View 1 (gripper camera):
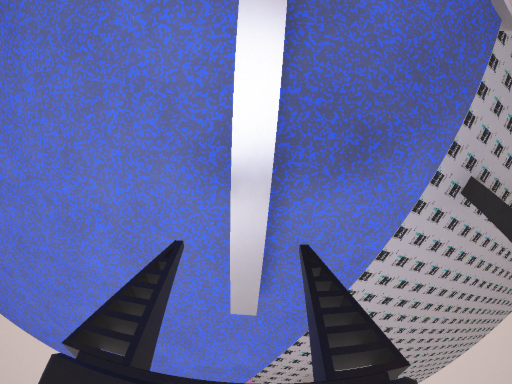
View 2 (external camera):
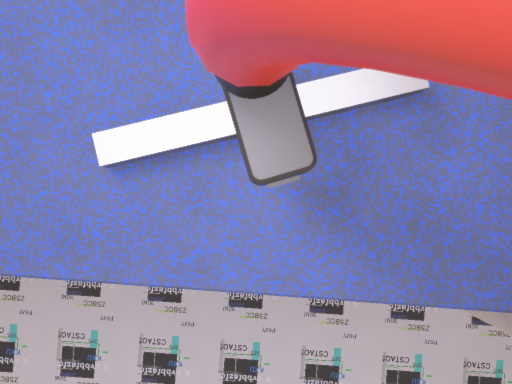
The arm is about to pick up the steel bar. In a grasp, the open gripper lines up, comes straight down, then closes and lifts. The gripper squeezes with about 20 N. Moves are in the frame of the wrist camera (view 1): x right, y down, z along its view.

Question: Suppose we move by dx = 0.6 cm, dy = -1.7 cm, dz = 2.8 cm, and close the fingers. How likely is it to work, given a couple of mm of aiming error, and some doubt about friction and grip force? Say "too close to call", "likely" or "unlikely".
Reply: unlikely
